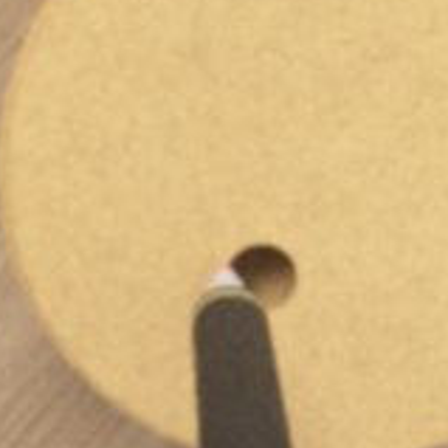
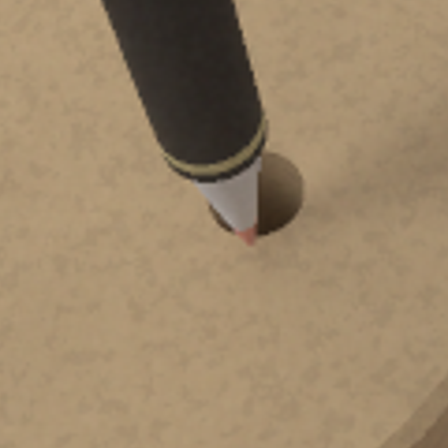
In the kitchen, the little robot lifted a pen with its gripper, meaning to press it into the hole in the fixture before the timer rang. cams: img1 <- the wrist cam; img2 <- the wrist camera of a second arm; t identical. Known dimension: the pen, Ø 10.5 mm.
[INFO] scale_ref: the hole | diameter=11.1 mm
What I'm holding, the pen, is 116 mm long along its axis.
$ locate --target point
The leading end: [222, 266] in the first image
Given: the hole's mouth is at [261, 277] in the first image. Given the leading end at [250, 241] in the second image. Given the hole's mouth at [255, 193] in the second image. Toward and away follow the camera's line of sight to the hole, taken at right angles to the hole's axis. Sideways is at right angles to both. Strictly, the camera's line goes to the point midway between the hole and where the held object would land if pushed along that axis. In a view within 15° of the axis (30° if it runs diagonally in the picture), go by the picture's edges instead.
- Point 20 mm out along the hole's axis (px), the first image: [272, 329]
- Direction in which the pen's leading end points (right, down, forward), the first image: [-0.02, -0.28, 0.96]
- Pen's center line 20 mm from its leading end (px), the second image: [217, 147]
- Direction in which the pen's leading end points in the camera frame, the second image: [-0.03, 0.42, 0.91]
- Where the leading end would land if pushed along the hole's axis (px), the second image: [251, 242]
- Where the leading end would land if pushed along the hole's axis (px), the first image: [222, 265]

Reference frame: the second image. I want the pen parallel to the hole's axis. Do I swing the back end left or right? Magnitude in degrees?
Right, 1°

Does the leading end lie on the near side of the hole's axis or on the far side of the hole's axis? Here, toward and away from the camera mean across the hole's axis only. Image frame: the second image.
Near side

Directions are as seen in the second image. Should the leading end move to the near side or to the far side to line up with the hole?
Far side

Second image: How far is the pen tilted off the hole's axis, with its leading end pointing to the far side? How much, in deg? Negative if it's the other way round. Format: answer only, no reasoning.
0

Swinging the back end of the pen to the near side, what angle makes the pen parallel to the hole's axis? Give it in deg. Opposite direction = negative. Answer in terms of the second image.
0
